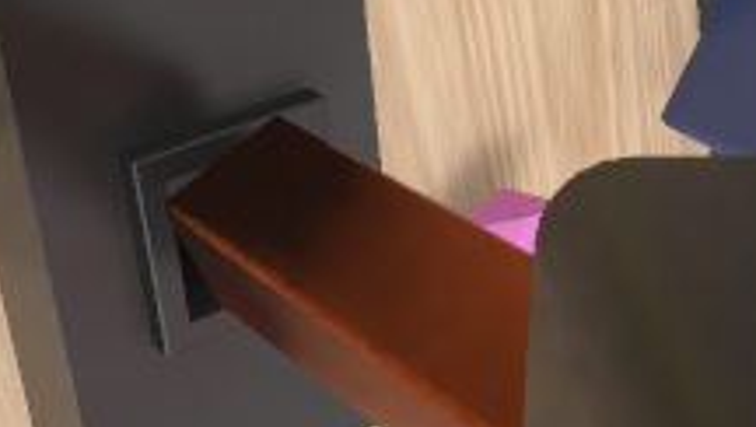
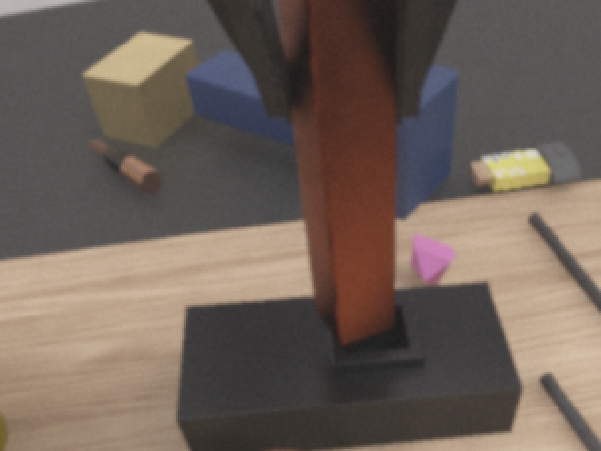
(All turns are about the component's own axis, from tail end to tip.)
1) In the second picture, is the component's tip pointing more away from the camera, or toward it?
Away

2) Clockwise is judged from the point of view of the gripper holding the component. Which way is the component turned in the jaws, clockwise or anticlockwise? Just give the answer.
Anticlockwise

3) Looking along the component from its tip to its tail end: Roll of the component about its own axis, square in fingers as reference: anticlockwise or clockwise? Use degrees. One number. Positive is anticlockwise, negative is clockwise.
-26.8

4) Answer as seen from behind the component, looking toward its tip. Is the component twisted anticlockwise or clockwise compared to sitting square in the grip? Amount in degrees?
26.8° anticlockwise

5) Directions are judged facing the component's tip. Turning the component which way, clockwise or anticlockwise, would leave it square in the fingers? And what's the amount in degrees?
26.8° anticlockwise
